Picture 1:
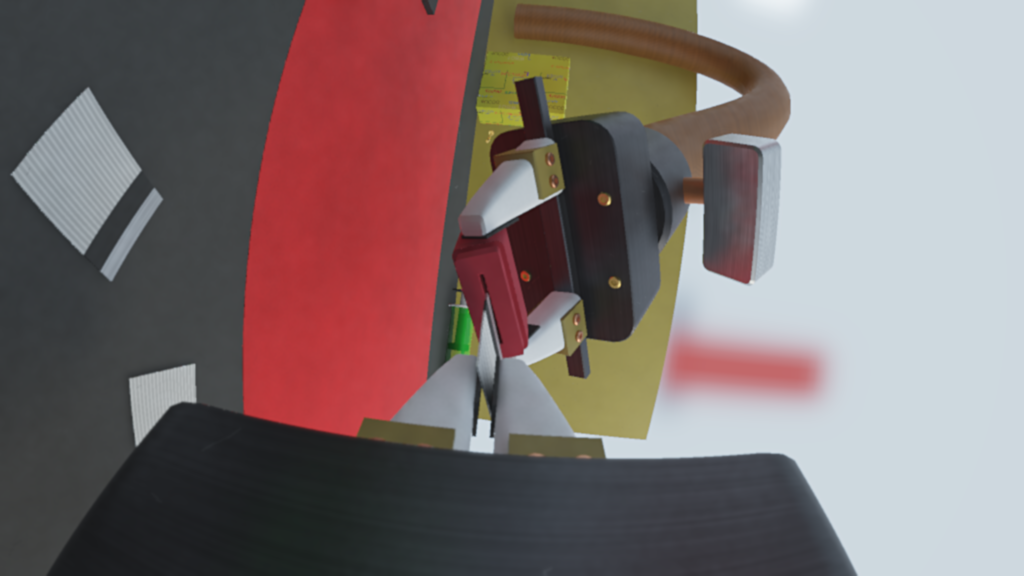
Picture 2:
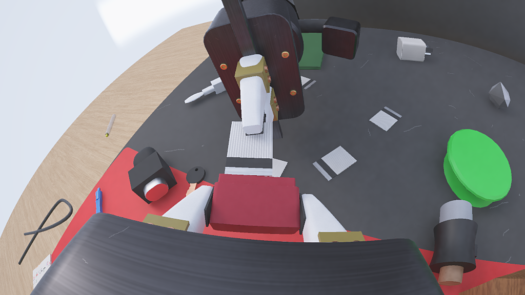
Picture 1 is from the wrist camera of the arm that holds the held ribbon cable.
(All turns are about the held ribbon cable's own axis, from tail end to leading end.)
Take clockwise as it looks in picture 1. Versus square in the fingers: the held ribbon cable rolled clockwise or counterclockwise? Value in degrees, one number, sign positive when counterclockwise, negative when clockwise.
15.0

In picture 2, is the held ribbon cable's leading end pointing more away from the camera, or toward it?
Toward

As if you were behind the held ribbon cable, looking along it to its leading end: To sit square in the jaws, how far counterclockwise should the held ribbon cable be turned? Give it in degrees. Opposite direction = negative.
-15.0

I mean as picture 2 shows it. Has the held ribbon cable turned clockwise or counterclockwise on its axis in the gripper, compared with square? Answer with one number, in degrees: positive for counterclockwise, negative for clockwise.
-15.0

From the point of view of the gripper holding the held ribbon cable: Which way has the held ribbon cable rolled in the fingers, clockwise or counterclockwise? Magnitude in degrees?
15.0° counterclockwise
